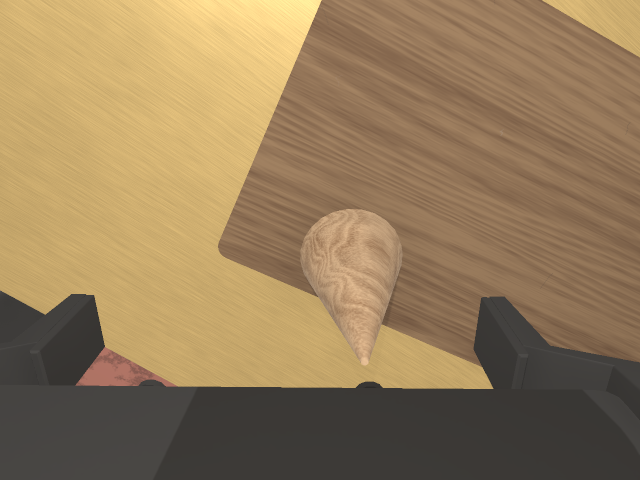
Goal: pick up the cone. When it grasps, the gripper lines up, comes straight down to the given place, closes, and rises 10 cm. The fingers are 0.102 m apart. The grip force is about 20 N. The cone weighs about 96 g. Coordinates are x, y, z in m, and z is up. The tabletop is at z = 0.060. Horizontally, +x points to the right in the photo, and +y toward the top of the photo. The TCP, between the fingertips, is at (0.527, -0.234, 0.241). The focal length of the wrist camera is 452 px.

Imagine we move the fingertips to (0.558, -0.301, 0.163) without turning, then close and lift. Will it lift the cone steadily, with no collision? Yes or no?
Yes

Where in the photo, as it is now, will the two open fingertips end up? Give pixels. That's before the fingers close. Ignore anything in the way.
(262, 353) and (472, 355)

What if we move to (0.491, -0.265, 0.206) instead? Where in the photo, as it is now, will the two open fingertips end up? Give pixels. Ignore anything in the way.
(65, 341) and (339, 343)

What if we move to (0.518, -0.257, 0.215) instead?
(123, 335) and (419, 337)

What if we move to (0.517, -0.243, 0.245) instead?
(62, 356) and (438, 359)
